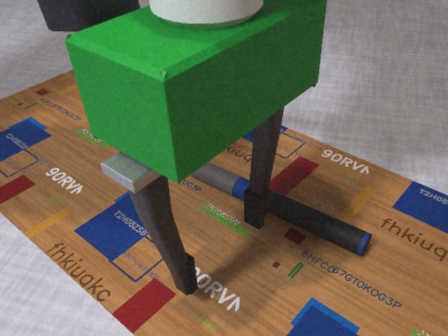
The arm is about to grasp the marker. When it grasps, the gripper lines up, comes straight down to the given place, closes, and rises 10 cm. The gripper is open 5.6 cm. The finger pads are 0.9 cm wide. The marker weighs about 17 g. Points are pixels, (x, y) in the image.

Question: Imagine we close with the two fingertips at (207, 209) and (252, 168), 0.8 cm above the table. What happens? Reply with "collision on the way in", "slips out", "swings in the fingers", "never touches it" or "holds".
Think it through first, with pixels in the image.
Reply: Way in: clear.
The fingers overlap it by 0.9 cm from their tips.
Width at the pads: 1.5 cm
Once gripped, the pads press on it head-on.
Weight: about 17 g
Center of mass: (272, 202), 3.2 cm horizontally from the middle of where it's gripped
The pads can hold that.
Answer: holds
